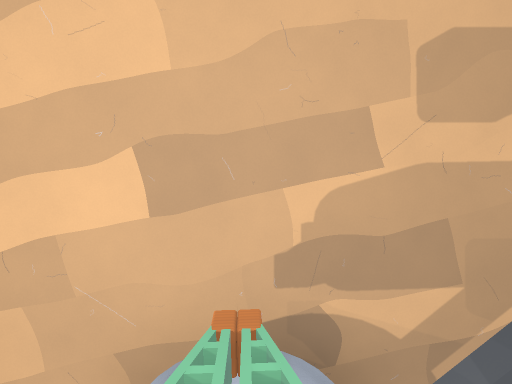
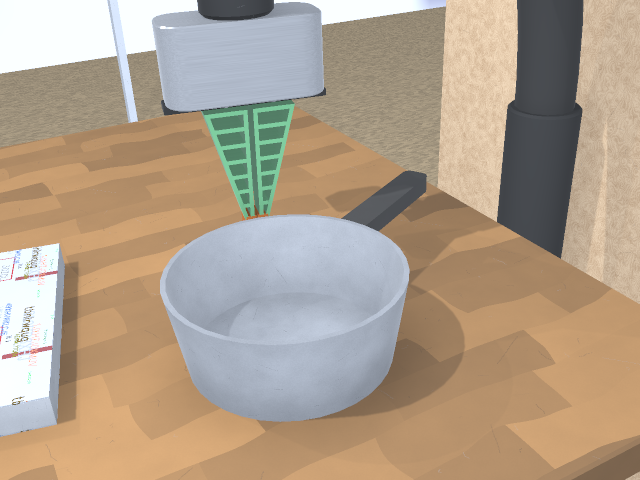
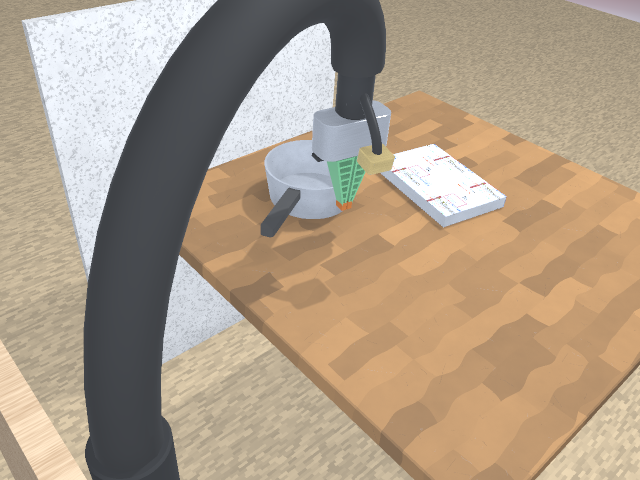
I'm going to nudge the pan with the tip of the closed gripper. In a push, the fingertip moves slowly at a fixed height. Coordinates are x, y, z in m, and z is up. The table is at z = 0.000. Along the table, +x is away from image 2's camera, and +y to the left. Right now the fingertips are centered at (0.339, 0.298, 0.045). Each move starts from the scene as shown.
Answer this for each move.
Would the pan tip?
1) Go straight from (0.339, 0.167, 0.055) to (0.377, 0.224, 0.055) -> No.
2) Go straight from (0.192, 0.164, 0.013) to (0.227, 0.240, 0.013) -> No.
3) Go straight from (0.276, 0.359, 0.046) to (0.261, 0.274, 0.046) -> No.
